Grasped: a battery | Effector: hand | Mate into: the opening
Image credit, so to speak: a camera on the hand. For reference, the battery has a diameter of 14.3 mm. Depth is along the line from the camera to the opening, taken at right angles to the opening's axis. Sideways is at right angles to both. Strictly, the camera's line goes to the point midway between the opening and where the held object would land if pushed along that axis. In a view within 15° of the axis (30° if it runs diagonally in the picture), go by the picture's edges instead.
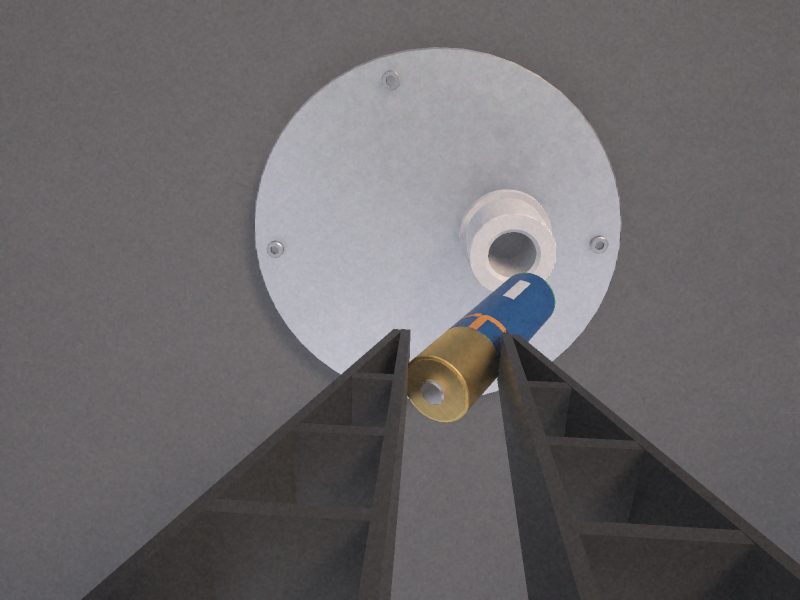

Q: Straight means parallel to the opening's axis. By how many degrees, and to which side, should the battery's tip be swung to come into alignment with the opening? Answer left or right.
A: 26 degrees, left

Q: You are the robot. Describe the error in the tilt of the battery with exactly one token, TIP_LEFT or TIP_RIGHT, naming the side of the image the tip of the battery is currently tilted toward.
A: TIP_RIGHT

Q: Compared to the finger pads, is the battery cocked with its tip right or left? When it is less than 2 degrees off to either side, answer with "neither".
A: right

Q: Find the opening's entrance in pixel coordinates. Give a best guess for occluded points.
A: (512, 256)

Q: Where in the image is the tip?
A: (528, 298)

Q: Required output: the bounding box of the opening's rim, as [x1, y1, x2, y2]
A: [488, 233, 536, 278]

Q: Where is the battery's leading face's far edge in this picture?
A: (535, 324)

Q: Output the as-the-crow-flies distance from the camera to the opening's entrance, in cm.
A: 18.3 cm

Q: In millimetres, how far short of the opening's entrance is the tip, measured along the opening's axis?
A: 33.4 mm

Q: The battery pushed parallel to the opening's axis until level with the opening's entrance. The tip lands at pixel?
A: (513, 256)

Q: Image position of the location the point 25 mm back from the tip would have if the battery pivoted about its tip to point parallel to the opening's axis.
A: (544, 343)
